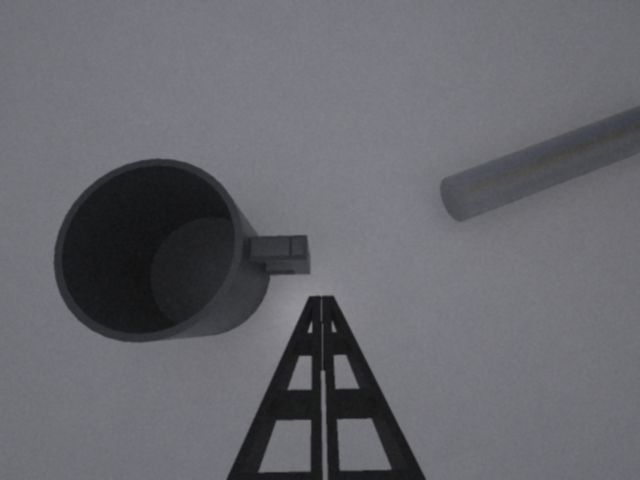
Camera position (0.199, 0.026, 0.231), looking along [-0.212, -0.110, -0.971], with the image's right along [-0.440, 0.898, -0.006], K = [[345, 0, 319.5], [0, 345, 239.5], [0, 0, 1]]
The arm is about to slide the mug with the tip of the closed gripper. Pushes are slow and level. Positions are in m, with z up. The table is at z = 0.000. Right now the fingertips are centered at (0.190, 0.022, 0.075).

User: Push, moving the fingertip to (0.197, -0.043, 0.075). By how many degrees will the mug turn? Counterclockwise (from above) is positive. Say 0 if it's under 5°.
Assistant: 0

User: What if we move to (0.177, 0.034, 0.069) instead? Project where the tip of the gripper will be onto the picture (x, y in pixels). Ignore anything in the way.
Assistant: (356, 288)

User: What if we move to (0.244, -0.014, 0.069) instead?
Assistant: (195, 379)
